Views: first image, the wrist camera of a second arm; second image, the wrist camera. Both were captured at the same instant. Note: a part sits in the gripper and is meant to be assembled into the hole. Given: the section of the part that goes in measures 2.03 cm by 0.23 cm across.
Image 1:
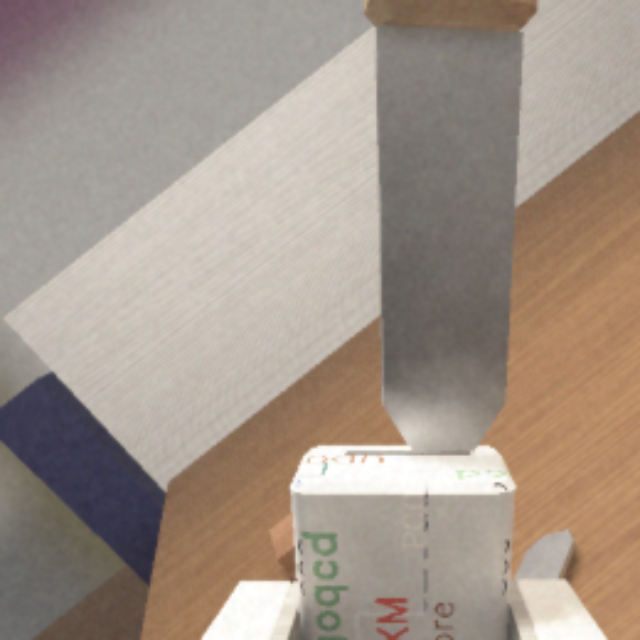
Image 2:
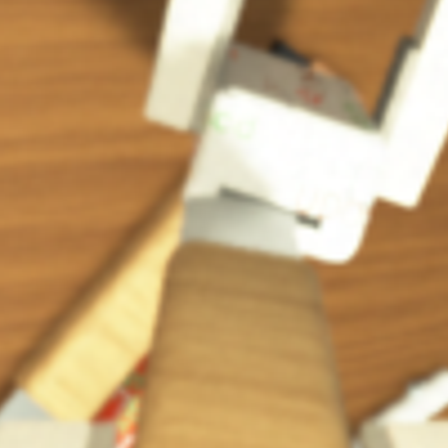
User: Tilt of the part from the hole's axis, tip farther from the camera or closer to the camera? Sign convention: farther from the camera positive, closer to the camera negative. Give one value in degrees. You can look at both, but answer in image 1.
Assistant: 0

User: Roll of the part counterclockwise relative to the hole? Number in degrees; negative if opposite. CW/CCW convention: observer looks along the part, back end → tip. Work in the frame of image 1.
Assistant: 8
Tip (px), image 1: (443, 451)
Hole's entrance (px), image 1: (407, 453)
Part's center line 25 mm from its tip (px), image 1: (445, 292)
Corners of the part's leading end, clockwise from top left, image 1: (412, 451), (473, 449), (474, 451), (413, 453)
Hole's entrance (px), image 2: (270, 209)
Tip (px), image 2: (239, 202)
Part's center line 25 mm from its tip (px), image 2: (239, 234)
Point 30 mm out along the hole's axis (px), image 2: (274, 249)
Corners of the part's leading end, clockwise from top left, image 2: (212, 194), (267, 204), (266, 210), (211, 200)
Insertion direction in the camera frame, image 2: [-0.03, -0.39, 0.92]
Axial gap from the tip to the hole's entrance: 0 mm
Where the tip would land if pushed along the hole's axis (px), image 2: (239, 202)
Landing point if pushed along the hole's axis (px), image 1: (443, 452)

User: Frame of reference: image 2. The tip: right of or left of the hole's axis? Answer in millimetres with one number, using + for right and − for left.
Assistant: -6

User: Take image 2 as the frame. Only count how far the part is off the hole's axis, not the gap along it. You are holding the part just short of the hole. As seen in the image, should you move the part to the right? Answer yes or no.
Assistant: Yes
